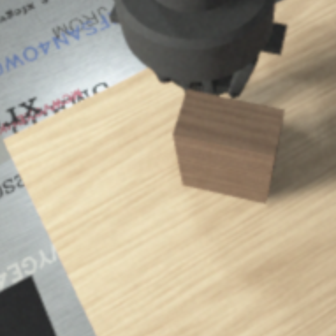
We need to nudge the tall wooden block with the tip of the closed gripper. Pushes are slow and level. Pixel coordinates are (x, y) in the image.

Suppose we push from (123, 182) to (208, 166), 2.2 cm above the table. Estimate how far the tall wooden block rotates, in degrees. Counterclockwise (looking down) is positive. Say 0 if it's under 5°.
0
